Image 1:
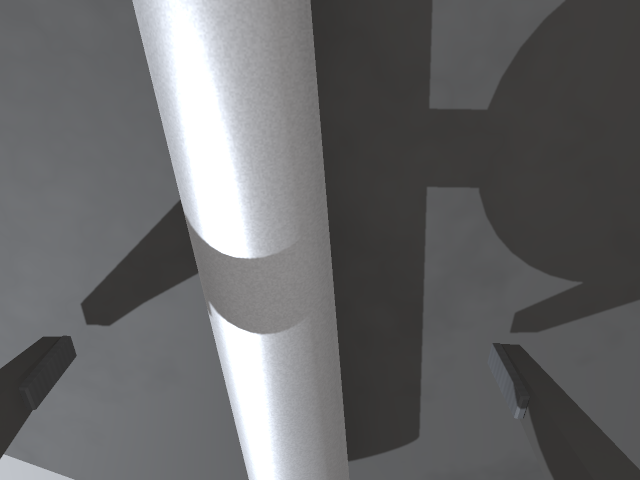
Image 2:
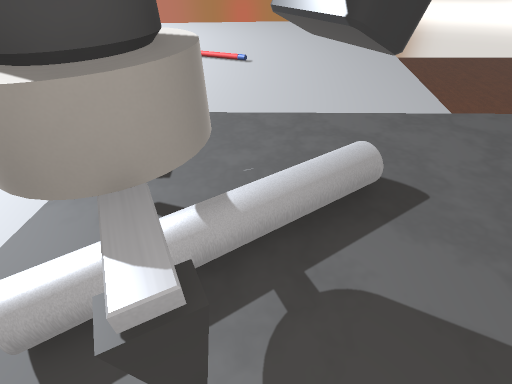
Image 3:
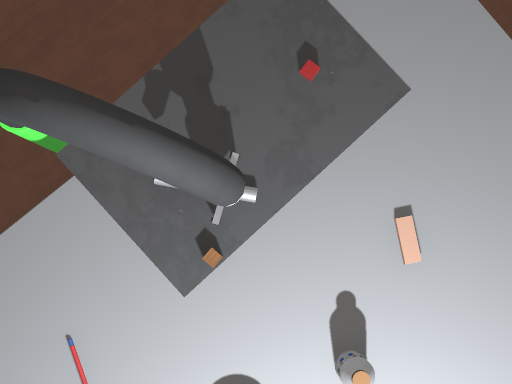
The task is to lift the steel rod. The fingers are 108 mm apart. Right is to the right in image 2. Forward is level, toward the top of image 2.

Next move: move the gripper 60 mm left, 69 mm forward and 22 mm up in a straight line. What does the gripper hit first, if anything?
The steel rod
